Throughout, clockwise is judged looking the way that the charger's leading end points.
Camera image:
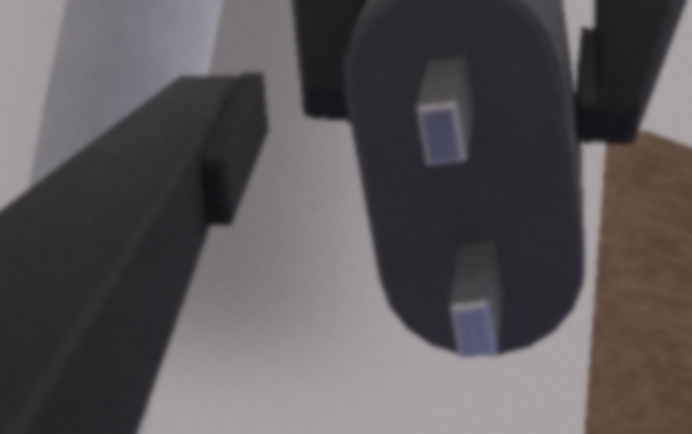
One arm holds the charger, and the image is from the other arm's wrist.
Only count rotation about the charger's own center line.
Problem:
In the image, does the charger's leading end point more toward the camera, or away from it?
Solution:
Toward
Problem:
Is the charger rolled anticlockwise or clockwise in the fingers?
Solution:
Clockwise
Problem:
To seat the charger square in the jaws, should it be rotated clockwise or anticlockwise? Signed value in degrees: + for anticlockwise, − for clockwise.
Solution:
13
